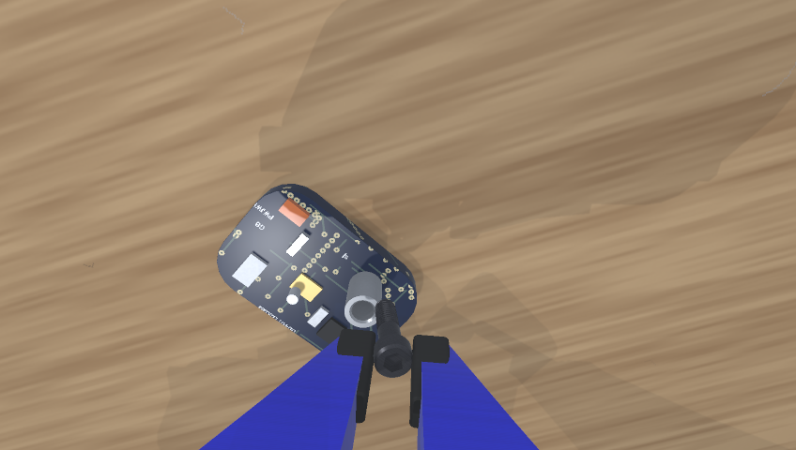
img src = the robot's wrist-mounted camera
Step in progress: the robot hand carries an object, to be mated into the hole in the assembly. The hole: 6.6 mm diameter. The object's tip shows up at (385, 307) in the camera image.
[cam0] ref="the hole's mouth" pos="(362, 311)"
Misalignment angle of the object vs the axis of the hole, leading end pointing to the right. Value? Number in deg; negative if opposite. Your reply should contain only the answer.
-5

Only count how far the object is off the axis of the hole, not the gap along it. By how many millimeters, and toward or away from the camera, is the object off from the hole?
2.0 mm toward the camera.

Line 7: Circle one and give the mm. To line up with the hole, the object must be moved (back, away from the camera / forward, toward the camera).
Back, away from the camera, 2.0 mm
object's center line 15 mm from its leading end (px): (390, 337)
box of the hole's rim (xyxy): [351, 302, 374, 321]
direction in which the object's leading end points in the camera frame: [-0.11, -0.33, 0.94]
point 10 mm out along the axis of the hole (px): (360, 332)

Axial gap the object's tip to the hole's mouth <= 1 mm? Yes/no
yes
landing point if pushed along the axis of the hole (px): (385, 306)
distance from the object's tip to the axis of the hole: 6.6 mm
